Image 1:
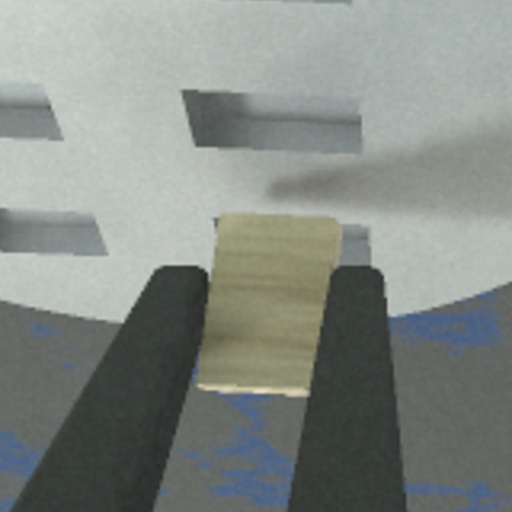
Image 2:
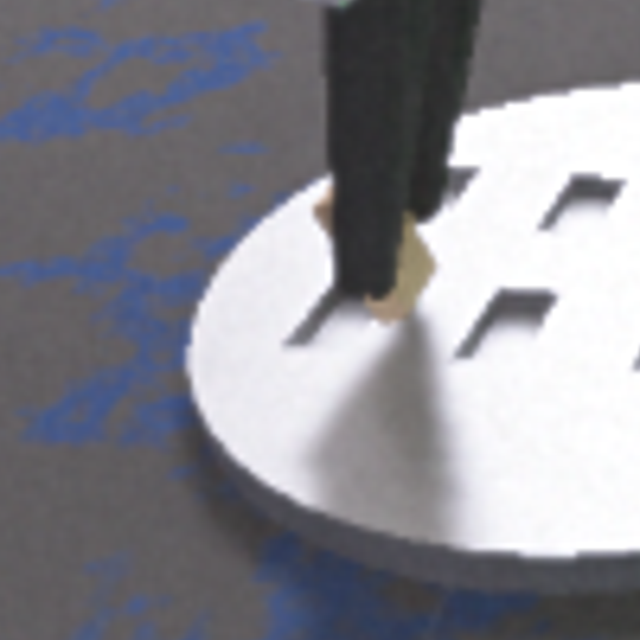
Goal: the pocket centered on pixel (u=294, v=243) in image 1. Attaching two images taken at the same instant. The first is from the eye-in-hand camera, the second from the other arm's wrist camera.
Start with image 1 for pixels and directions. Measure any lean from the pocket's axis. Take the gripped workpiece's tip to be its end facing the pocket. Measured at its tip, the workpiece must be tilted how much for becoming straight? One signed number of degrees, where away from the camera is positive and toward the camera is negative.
+21.0°

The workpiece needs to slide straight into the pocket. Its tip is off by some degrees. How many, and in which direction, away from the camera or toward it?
21.0 degrees, toward the camera.

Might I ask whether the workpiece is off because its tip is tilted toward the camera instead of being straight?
Yes

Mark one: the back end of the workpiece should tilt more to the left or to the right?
left

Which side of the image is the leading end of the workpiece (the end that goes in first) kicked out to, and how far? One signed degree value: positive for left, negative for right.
3.2°

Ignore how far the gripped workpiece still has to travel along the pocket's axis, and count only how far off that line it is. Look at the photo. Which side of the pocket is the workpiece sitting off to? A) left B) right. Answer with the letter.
A

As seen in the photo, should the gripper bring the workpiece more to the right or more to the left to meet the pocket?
It should bring it more to the right.

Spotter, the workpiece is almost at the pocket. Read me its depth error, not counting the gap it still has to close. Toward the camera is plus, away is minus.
+12.1 mm
